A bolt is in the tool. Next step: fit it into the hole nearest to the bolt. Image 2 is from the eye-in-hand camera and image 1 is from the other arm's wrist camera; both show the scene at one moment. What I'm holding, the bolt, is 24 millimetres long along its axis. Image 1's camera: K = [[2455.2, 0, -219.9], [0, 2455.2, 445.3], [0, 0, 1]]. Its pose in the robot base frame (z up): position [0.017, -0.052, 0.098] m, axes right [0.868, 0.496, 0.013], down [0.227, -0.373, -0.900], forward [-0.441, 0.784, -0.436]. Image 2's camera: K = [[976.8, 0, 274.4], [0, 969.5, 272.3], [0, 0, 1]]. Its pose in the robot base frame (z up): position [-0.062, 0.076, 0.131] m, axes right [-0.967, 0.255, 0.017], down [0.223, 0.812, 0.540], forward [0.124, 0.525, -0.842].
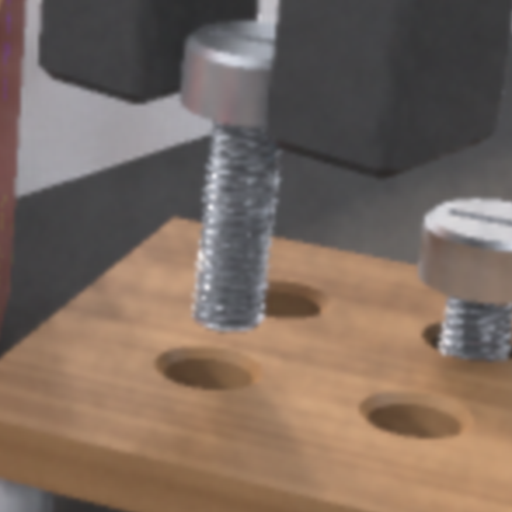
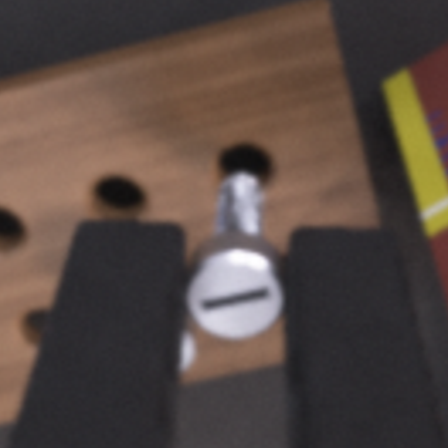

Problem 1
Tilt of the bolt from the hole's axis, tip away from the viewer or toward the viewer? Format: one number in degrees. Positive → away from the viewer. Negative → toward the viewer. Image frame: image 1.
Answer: 0

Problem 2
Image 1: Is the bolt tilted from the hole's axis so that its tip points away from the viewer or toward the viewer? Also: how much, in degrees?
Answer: 0°

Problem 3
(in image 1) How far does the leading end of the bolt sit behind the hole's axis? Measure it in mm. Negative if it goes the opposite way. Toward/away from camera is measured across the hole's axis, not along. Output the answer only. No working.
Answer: 0.9

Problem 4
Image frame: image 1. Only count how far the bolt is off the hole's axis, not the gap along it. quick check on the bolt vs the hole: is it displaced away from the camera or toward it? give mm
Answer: away from the camera, 0.9 mm
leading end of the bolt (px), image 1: (226, 320)
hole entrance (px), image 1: (208, 367)
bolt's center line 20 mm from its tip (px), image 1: (252, 92)
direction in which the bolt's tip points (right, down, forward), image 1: [-0.02, 0.90, 0.45]
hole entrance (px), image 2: (244, 171)
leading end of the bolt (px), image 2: (240, 195)
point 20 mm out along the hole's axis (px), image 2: (242, 249)
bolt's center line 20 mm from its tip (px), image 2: (236, 278)
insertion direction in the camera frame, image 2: [-0.02, -0.54, 0.84]
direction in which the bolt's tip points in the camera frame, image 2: [0.00, -0.54, 0.84]
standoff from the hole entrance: 4.1 mm
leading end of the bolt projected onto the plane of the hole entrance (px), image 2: (241, 181)
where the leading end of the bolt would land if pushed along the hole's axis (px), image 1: (222, 364)
